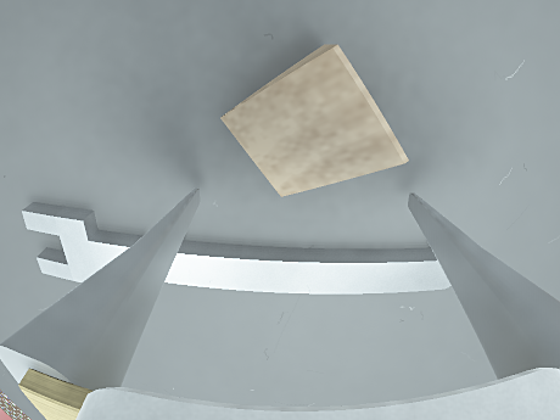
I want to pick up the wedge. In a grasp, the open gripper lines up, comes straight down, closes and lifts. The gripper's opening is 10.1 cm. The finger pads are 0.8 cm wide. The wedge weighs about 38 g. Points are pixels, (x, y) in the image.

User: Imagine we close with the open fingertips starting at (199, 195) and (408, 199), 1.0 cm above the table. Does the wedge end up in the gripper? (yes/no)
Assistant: no
